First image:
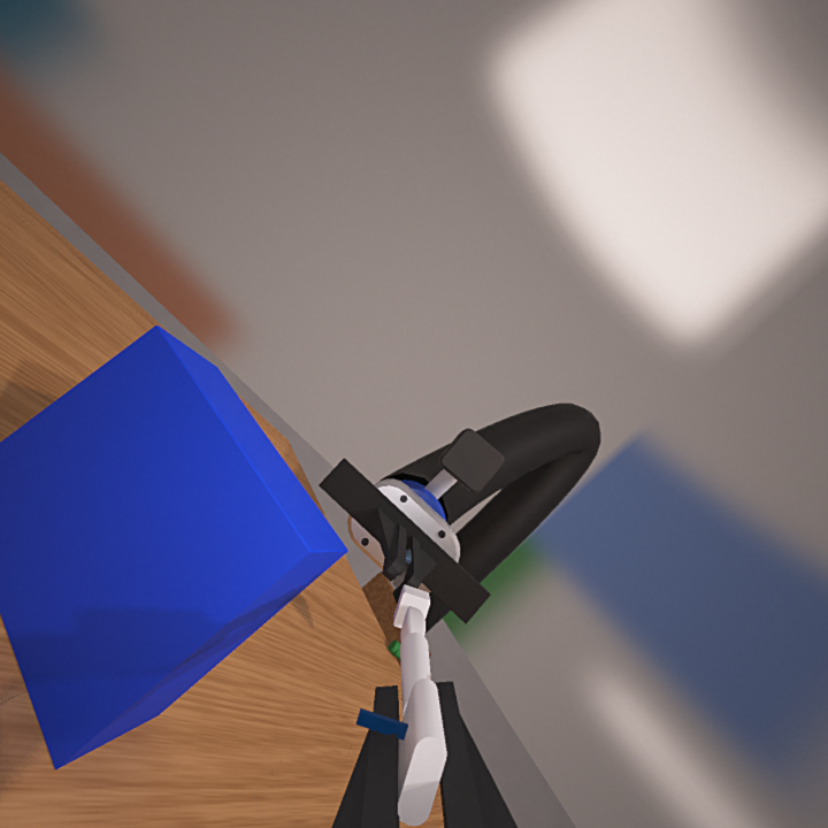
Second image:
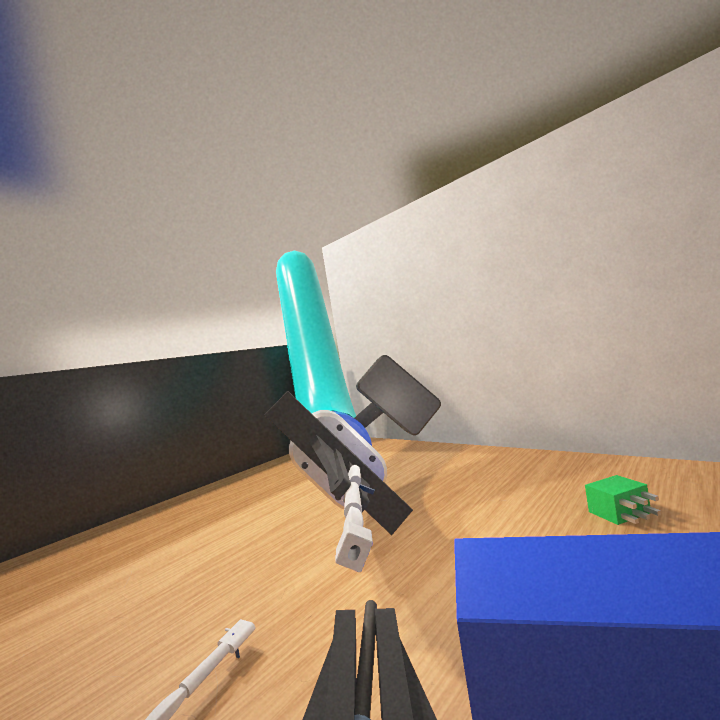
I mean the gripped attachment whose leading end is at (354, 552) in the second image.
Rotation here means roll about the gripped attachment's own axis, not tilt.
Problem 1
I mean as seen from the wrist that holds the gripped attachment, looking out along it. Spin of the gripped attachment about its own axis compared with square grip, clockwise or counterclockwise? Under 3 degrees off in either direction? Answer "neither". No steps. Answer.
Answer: clockwise

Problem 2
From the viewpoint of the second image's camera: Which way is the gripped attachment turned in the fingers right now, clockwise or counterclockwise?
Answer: counterclockwise
